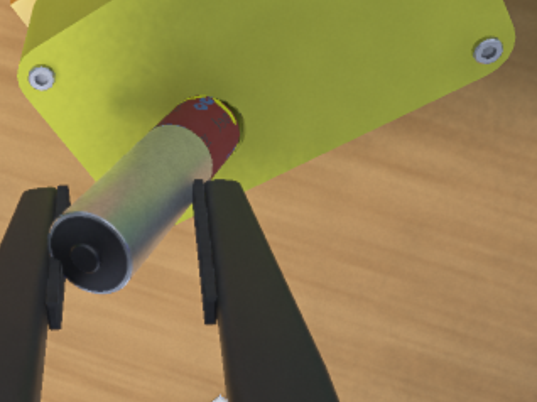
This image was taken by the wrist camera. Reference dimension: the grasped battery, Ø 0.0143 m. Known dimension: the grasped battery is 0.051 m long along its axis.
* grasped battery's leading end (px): (205,129)
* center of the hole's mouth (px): (205,131)
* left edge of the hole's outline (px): (167,136)
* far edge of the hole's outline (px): (208,162)
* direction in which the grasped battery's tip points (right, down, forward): [0.45, -0.45, 0.77]
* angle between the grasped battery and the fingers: 27 degrees
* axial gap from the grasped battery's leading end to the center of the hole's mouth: 3.0 mm
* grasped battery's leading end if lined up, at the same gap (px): (206,140)
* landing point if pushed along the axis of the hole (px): (204,121)
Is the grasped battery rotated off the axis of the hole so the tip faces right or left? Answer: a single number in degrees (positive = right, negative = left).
23
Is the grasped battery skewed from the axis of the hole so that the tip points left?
no
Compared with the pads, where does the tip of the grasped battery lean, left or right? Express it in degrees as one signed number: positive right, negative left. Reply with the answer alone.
24
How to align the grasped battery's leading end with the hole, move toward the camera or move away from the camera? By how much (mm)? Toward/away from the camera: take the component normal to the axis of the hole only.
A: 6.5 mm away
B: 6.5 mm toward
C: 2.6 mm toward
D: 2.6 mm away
D
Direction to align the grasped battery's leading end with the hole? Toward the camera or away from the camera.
away
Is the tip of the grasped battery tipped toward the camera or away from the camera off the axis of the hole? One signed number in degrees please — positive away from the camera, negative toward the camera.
12
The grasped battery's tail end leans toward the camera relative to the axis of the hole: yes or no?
yes
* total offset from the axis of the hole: 2.6 mm
